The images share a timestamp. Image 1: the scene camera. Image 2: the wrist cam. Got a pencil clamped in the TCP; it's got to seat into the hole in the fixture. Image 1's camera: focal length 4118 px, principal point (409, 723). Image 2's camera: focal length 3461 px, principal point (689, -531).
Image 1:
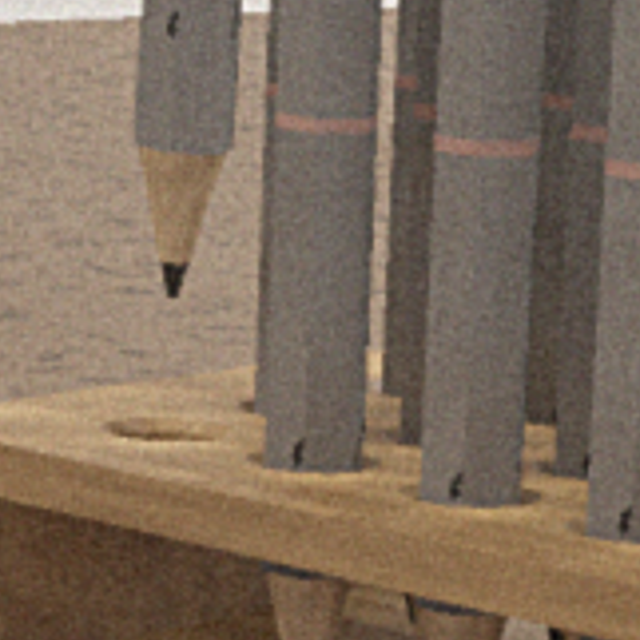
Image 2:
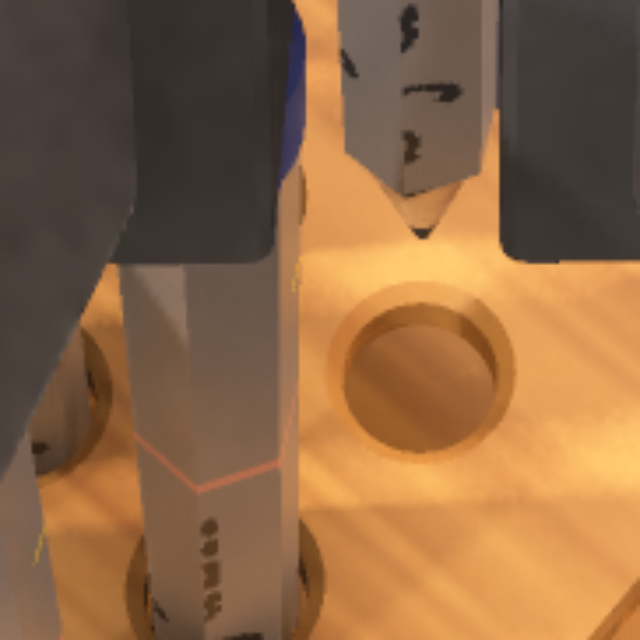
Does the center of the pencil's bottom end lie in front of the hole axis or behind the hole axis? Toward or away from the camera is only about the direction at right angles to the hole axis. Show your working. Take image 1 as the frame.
Image 1: lower end at (172, 298), hole at (167, 429)
Image 2: lower end at (422, 232), hole at (421, 370)
Let g be the gap along the axis, d the offset away from image 1's camera, and s the offset to the right in image 1
s ≈ 0.1 mm
In image 1 it looks 10.8 mm out along the axis: 0.98 g + 0.18 d = 10.8
In image 2 it looks 7.6 mm out along the axis: 0.36 g - 0.93 d - 0.11 s = 7.6
Solving: g = 11.7 mm, d = -3.7 mm
=> In front
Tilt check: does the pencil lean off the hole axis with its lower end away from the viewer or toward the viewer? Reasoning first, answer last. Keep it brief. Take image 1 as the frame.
If it were straight, the pencil would be seen about 81° from end-on
It's seen about 78° from end-on
Its top leans 81 - 78 = 3° toward the viewer, so its lower end points away from the viewer
=> Away
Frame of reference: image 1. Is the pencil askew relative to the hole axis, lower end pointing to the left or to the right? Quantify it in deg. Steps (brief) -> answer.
Lower end at (172, 298)
20 mm back along its center line: (188, 55)
If it were straight, that would be at (179, 53)
The difference has a component of 9.2 px to the right
At about 12.37 px/mm, that's 9.2 / 12.37 = 0.7 mm
Its top leans asin(0.7 / 20) = 2° that way, so its lower end points to the left
=> 2° left
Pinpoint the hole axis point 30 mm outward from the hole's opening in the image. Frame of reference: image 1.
(177, 69)
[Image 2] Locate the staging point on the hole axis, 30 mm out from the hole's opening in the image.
(438, 155)
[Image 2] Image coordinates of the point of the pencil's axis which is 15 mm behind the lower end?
(420, 106)
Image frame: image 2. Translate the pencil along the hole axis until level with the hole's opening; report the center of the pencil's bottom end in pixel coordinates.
(416, 312)
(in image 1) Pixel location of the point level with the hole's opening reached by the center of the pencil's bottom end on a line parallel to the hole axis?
(168, 437)
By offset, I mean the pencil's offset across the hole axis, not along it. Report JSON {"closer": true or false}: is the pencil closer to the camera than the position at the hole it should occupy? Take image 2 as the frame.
{"closer": false}
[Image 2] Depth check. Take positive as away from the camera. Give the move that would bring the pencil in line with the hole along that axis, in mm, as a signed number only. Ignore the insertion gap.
-3.6
